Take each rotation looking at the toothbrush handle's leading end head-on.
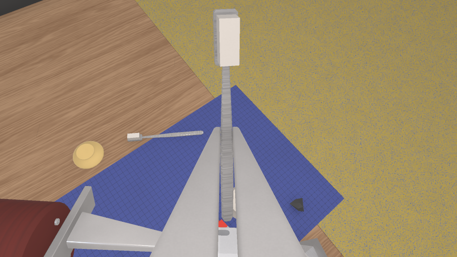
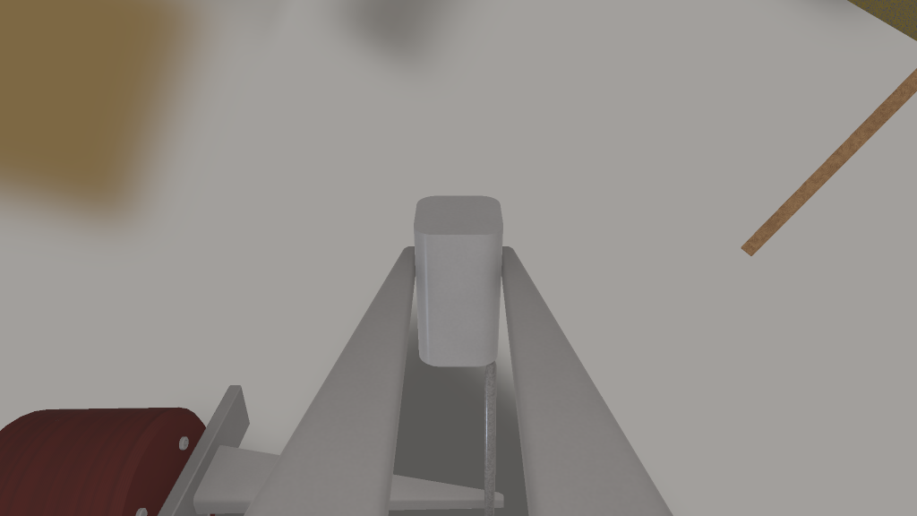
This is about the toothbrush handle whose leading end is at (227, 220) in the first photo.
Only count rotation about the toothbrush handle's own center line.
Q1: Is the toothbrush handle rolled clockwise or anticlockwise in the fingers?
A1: clockwise

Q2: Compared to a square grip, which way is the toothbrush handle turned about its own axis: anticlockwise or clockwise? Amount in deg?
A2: clockwise, 9.5 deg
